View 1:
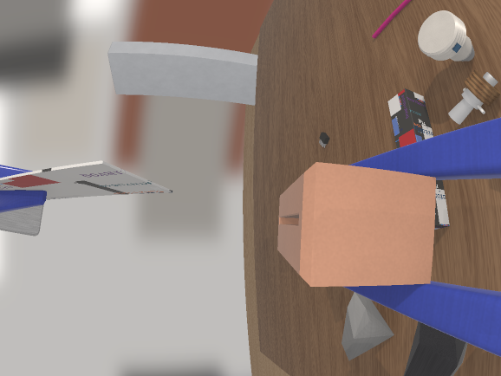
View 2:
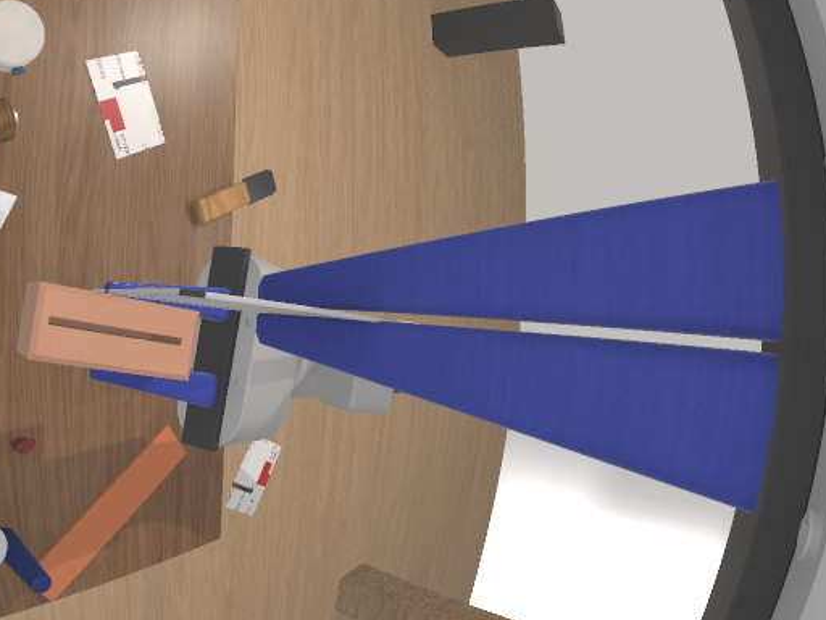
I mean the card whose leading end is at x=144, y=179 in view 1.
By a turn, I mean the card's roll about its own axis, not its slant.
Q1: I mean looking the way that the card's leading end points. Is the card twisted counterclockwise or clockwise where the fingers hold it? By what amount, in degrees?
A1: 3.9 degrees clockwise
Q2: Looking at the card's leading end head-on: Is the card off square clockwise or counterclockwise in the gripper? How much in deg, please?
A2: 3.9 degrees counterclockwise
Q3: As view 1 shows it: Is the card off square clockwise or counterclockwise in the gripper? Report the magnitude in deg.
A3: 3.9 degrees counterclockwise
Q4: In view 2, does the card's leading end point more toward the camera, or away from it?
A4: away
